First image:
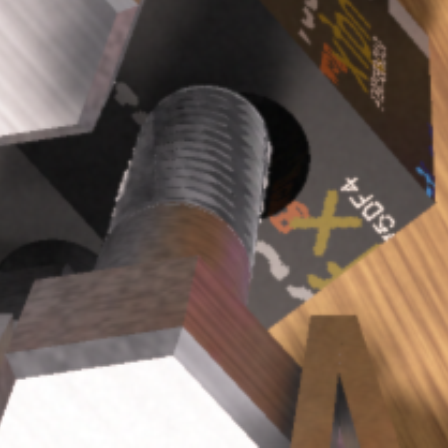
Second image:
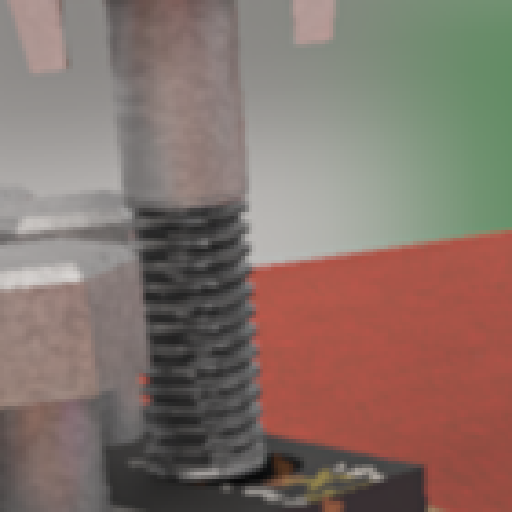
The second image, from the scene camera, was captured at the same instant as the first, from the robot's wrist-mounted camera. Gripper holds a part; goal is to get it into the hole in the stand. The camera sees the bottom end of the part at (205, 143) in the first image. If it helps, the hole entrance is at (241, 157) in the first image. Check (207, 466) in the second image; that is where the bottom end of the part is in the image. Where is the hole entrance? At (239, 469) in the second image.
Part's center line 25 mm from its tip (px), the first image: (183, 234)
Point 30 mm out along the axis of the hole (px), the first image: (215, 267)
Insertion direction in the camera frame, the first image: [0.00, -0.22, 0.97]
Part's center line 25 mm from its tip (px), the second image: (191, 270)
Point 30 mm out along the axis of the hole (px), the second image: (218, 230)
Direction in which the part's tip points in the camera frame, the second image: [0.07, 0.91, 0.40]
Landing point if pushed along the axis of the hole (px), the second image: (207, 468)
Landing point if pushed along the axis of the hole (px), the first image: (205, 142)
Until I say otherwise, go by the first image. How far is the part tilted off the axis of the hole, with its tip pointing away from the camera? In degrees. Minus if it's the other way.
0
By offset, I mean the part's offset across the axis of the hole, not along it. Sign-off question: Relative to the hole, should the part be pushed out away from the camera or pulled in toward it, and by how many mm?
Out away from the camera, 0.8 mm
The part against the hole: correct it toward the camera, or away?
away
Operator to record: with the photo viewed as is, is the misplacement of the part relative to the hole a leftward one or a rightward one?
Leftward
